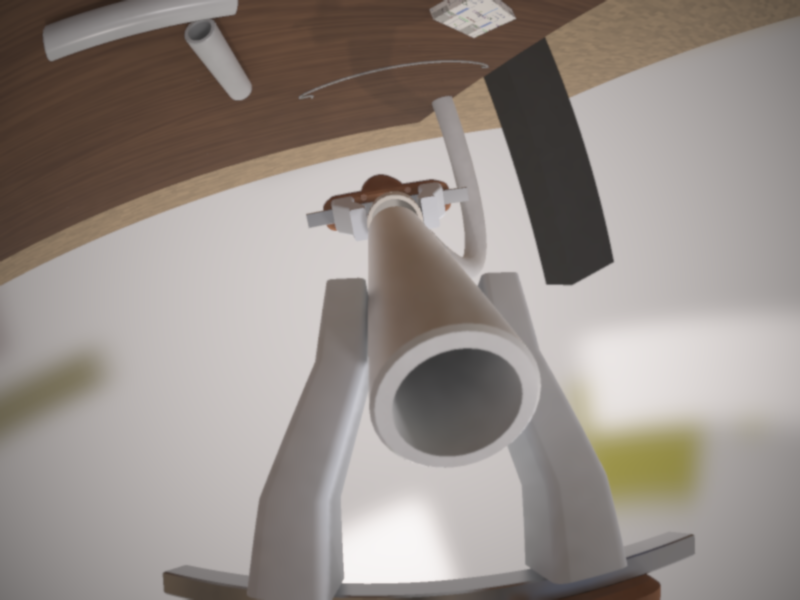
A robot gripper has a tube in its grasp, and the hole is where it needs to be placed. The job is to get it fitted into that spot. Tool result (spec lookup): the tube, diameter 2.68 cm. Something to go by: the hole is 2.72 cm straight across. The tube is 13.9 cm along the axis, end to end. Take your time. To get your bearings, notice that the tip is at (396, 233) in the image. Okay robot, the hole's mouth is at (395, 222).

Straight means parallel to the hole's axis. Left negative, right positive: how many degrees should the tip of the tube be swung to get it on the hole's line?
3°

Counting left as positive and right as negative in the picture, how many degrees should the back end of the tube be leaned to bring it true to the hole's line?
3°

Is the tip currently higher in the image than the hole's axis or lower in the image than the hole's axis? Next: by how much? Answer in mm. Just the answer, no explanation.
higher, 0.1 mm
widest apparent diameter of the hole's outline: 48 px
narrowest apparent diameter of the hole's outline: 46 px
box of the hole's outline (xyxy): [371, 198, 419, 245]
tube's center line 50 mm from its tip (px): (405, 259)
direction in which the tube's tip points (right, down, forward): [-0.08, -0.34, 0.94]
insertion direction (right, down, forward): [-0.02, -0.34, 0.94]

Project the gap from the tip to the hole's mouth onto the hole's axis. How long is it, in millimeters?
Can't tell exactly from nearly end-on: about 25 to 48 mm. A look from the side would help.
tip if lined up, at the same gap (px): (396, 234)
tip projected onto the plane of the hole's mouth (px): (395, 222)
